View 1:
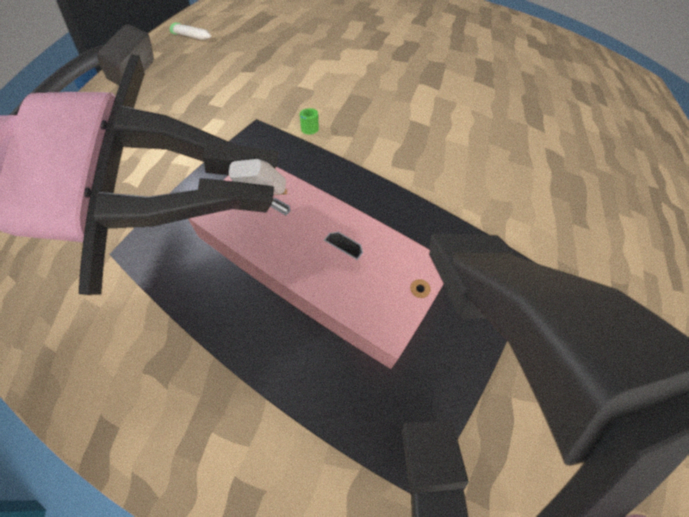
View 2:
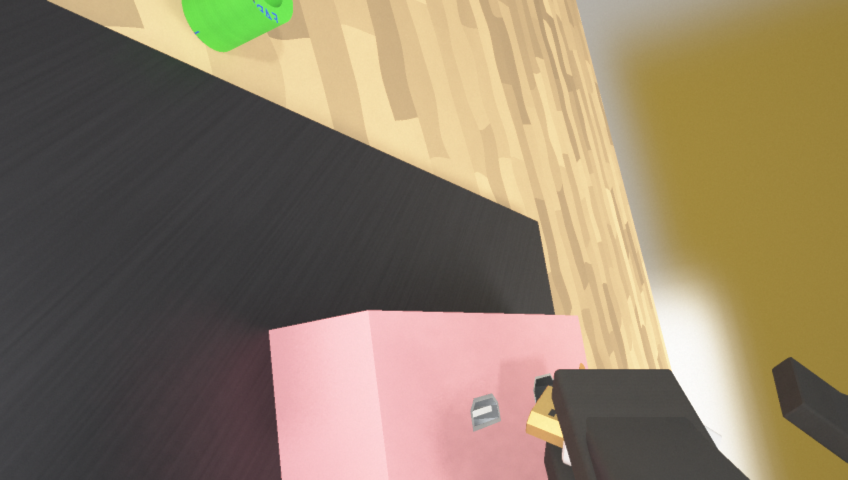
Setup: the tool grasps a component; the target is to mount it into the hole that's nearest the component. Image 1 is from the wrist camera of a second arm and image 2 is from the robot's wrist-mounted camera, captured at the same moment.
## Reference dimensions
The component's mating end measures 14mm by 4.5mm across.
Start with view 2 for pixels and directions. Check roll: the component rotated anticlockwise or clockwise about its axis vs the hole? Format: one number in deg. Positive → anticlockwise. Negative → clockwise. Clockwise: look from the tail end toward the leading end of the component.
29

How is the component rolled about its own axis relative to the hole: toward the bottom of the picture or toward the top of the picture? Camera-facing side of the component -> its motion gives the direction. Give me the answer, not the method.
down

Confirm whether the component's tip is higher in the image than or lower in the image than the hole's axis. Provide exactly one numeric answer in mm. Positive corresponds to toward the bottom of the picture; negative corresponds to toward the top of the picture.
0.0

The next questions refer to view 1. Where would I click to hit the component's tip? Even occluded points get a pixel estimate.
(275,191)

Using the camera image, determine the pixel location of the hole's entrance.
(278,205)

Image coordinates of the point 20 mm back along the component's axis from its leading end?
(259,179)

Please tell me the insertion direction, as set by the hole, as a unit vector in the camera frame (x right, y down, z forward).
[-0.01, 0.49, 0.87]

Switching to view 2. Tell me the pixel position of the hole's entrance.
(485,410)

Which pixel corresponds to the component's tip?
(538,405)

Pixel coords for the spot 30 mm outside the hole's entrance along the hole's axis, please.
(617,397)

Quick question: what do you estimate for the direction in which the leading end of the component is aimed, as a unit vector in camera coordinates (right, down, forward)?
[-0.84, -0.23, 0.48]

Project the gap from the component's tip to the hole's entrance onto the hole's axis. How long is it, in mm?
12.8 mm

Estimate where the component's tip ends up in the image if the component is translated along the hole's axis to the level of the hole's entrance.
(485,410)

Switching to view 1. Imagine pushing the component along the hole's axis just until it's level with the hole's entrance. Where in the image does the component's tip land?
(279,205)
